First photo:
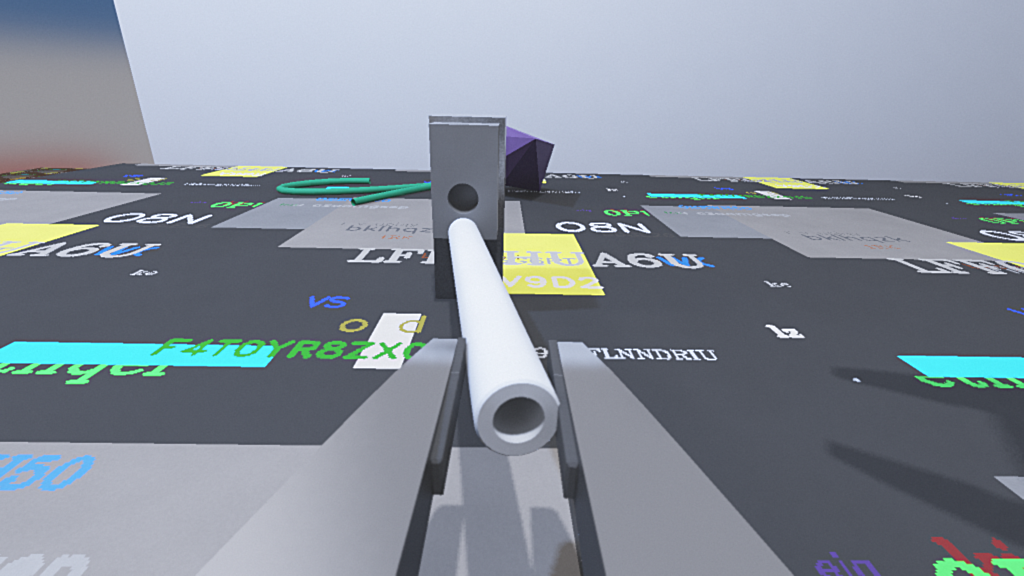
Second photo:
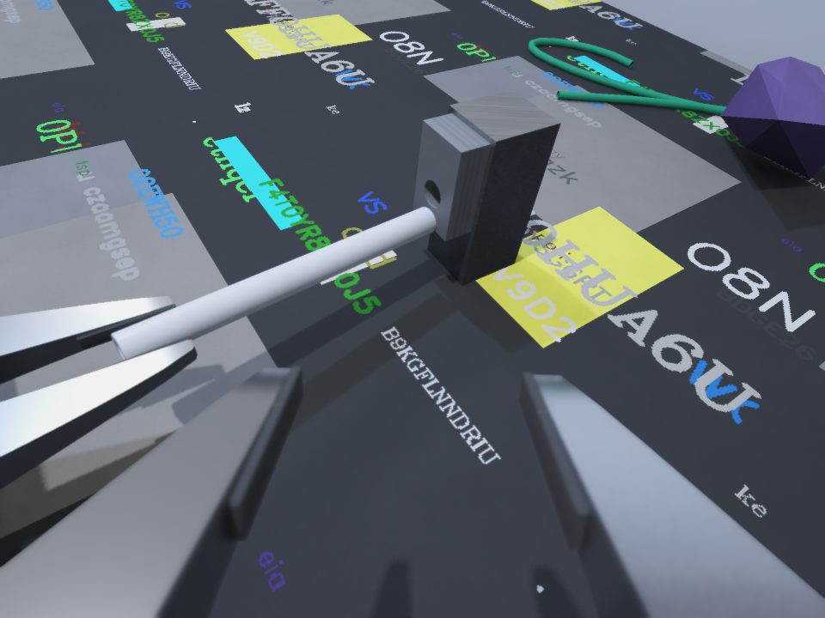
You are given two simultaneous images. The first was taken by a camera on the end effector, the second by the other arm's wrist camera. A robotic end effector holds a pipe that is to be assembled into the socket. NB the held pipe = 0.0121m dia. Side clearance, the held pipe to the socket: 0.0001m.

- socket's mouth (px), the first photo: [463, 198]
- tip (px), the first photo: [463, 233]
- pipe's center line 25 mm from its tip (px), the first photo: [467, 246]
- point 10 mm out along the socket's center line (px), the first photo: [460, 204]
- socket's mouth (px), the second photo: [432, 194]
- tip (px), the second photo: [426, 220]
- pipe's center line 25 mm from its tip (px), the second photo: [384, 237]
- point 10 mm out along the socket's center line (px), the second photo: [413, 200]
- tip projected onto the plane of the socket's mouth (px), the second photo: [428, 219]
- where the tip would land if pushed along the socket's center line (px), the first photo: [463, 232]
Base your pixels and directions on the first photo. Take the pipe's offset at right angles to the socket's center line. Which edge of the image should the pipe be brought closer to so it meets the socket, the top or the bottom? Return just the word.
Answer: top
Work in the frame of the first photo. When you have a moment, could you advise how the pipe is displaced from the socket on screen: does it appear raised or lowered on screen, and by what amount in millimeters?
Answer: Lowered, 14 mm
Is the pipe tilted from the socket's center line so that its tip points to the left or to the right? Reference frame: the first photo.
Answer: left
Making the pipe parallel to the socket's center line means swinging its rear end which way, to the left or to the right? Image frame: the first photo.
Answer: left
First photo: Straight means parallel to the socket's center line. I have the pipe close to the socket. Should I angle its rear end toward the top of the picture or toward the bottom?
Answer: Bottom
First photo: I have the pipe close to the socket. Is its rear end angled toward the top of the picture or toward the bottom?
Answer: Top
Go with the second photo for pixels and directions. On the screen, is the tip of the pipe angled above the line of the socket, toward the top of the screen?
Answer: Yes
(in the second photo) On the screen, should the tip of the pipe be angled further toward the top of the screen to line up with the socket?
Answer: No
